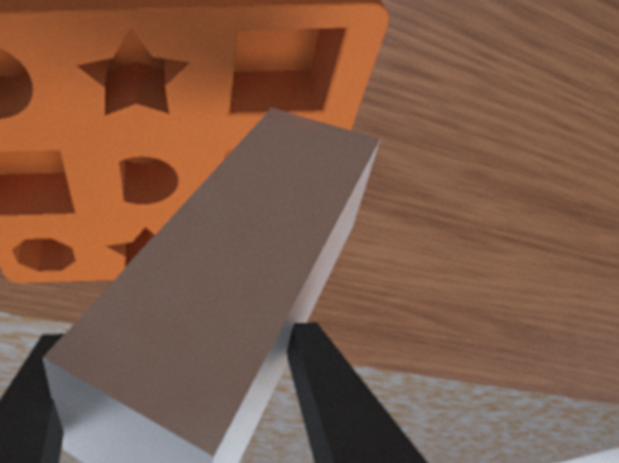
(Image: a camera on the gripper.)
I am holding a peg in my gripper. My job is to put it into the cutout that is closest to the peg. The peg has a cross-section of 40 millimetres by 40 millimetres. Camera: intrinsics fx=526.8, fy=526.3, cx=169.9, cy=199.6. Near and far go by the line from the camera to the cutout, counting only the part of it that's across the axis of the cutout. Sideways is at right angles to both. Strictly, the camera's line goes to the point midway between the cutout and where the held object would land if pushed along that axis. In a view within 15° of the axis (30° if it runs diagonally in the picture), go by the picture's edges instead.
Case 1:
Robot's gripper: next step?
Tilt the peg's rear end 25° right and 24° away from the camera, pivoting on its leading end. Then guide it straight in.
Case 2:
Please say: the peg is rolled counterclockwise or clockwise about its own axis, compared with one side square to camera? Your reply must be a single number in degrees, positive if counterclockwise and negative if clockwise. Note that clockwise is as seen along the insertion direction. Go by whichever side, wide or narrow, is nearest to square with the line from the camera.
+17
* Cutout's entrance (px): [283, 75]
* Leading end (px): [312, 168]
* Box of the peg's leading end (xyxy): [257, 107, 380, 225]
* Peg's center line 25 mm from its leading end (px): [289, 203]
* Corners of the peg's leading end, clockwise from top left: [271, 107], [380, 138], [352, 225], [257, 192]
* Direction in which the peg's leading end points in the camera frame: [0.51, -0.53, 0.68]
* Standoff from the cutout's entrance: 56.9 mm
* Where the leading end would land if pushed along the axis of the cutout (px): [287, 74]
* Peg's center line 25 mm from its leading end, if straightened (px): [327, 220]
